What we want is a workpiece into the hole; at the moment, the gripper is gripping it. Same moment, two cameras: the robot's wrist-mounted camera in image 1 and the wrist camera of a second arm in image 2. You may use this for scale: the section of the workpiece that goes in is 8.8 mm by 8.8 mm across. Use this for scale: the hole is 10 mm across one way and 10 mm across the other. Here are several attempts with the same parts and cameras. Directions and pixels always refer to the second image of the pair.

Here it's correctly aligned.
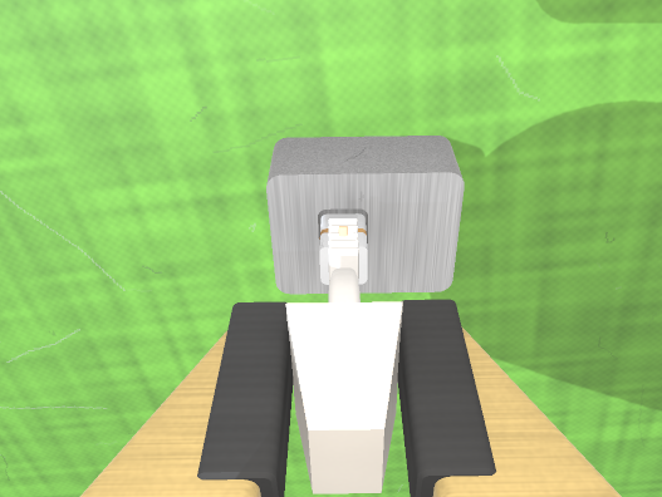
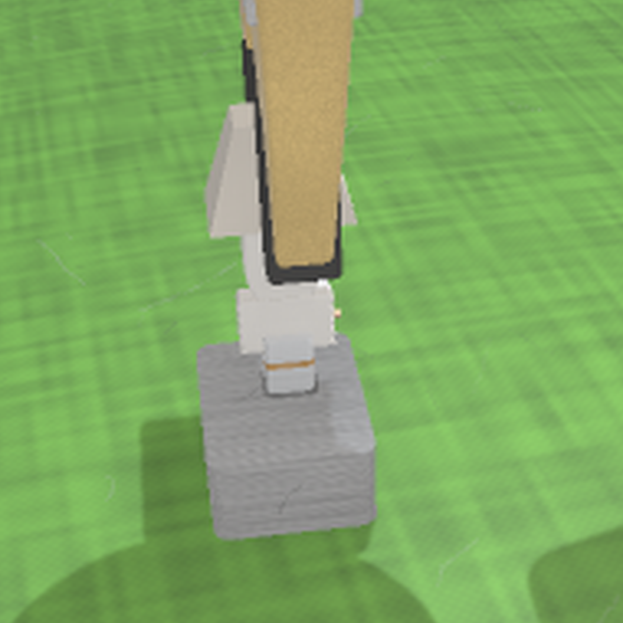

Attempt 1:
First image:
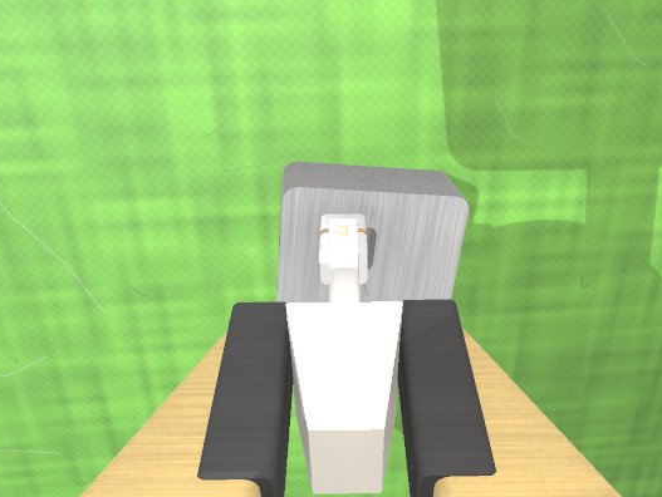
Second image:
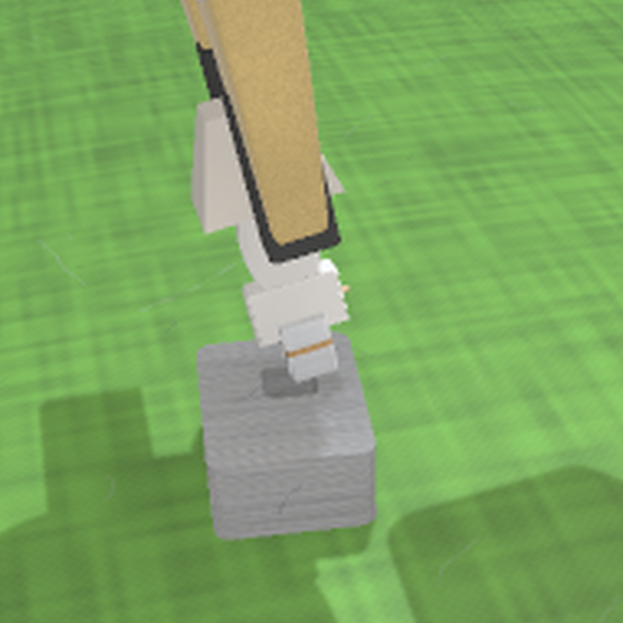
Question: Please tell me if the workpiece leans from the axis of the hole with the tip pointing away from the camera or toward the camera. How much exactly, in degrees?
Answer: toward, 3°

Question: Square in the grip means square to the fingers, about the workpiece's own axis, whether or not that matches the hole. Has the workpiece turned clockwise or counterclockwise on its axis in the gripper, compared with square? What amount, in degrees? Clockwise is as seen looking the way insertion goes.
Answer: 0°

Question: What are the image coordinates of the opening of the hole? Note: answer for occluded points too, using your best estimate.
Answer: (289, 380)

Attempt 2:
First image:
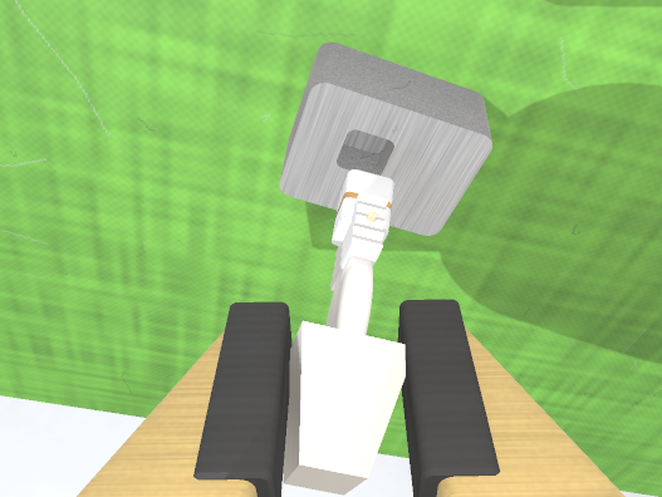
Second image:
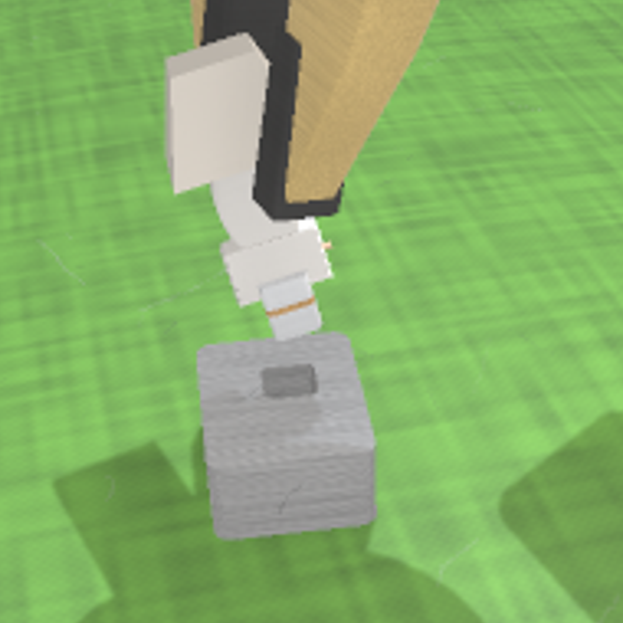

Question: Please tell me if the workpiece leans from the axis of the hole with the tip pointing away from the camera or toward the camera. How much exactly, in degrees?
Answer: 0°

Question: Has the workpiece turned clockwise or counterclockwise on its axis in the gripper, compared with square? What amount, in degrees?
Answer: clockwise, 14°

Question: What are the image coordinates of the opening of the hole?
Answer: (289, 380)

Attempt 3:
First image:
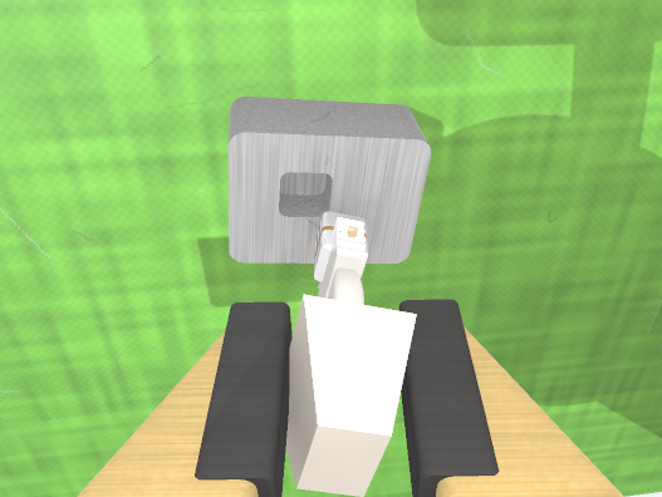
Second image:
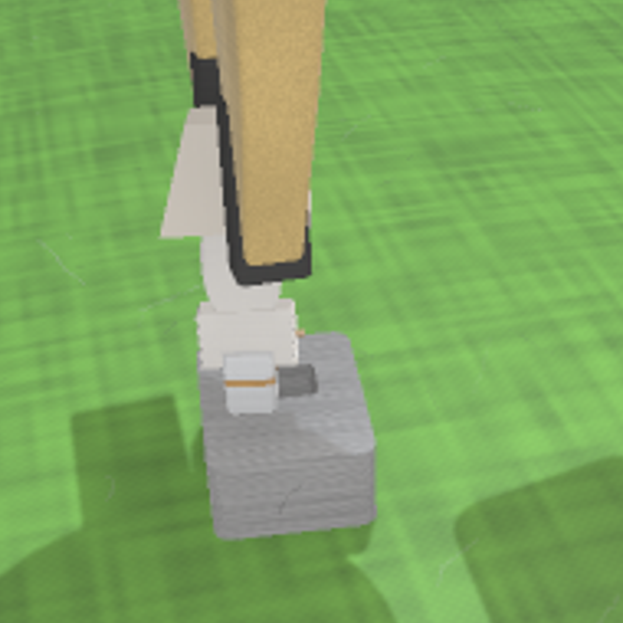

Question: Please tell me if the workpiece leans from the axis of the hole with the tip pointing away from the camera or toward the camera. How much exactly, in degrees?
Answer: toward, 7°

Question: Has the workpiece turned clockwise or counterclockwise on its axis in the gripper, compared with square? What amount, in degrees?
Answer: clockwise, 14°

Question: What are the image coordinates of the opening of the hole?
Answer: (289, 380)
